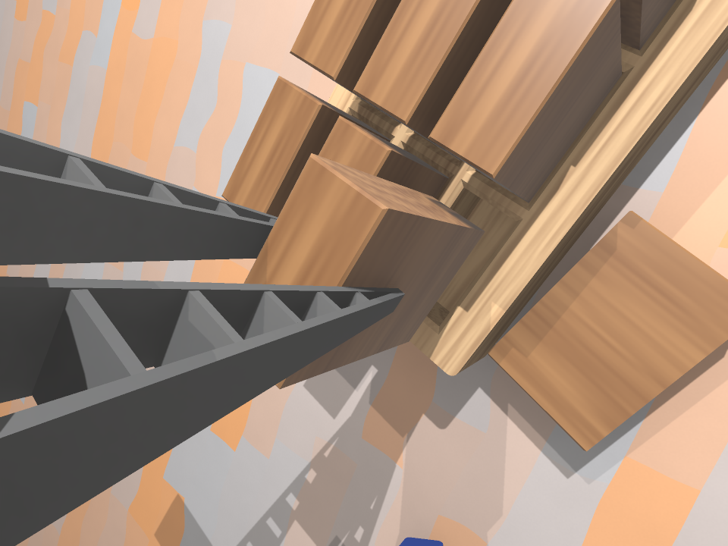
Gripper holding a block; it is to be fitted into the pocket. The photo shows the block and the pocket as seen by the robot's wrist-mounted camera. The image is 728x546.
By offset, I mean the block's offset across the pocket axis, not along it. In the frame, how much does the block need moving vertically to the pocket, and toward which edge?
5 mm, toward the top edge
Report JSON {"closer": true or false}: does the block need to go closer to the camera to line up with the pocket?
{"closer": true}
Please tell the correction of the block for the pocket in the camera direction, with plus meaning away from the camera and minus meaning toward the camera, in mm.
-6 mm
